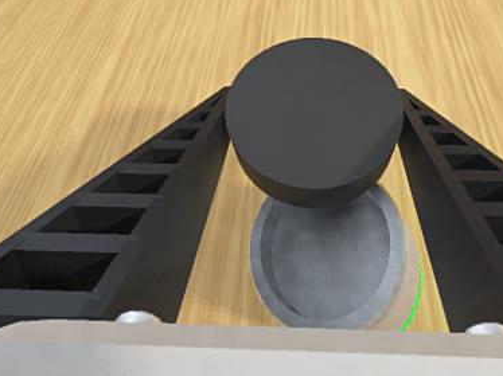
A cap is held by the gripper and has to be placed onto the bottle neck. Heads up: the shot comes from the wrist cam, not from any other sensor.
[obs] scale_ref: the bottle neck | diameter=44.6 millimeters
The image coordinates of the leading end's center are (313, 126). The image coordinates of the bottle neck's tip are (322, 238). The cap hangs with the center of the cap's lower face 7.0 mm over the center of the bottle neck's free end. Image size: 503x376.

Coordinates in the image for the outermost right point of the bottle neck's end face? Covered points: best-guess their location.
(401, 231)
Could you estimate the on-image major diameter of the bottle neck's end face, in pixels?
173 px
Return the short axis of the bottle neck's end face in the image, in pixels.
151 px
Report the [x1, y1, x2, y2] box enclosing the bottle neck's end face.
[250, 163, 402, 336]
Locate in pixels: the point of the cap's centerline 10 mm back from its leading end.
(313, 109)
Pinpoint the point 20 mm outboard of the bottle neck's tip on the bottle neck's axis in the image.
(300, 216)
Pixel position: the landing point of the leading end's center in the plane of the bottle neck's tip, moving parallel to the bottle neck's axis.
(319, 136)
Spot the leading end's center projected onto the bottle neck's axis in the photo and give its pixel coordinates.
(315, 231)
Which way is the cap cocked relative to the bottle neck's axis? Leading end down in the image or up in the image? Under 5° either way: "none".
none
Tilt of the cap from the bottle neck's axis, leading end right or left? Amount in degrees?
Left, 16°
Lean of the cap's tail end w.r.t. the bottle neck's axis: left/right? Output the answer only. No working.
Right
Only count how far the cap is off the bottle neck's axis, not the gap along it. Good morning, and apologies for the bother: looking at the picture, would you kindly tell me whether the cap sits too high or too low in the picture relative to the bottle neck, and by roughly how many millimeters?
Too high, by 30.7 mm
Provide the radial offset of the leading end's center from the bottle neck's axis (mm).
30.7 mm
